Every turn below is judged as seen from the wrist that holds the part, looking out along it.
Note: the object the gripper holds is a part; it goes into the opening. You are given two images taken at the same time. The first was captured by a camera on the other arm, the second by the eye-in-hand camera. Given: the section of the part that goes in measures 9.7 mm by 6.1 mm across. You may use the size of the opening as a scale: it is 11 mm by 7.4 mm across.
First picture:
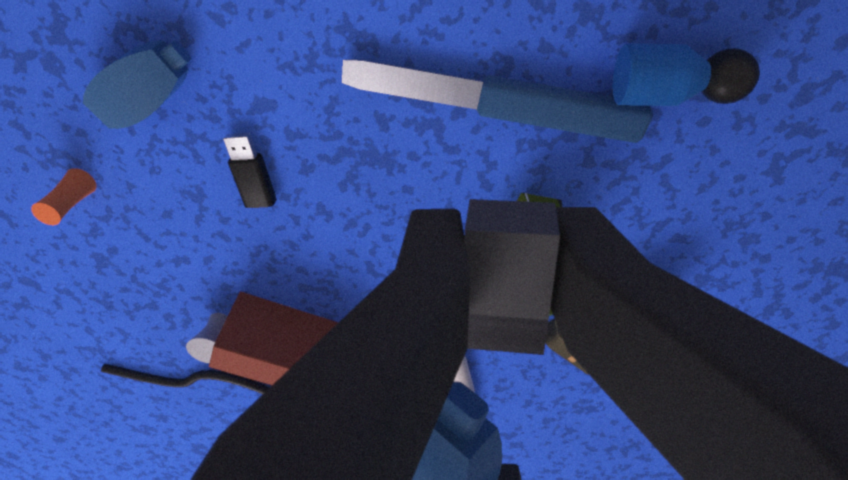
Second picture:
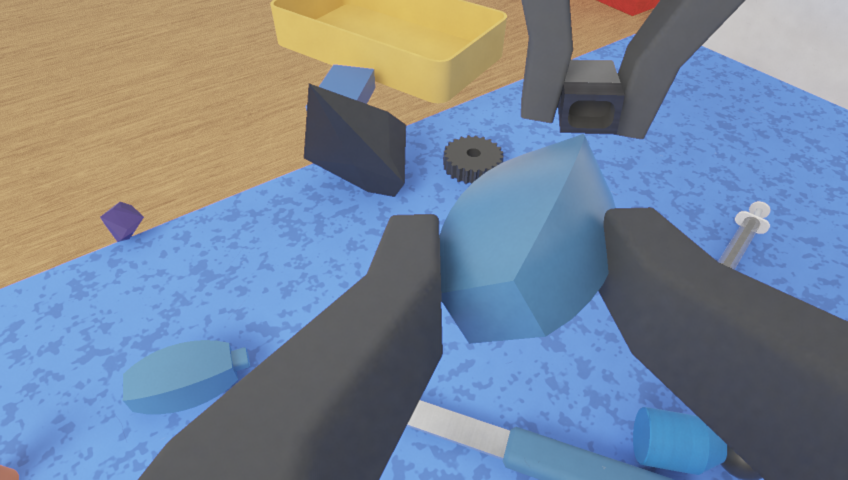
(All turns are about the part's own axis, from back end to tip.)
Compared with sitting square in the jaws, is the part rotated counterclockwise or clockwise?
counterclockwise
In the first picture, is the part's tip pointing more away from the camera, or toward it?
toward
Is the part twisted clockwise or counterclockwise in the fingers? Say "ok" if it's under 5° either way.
counterclockwise
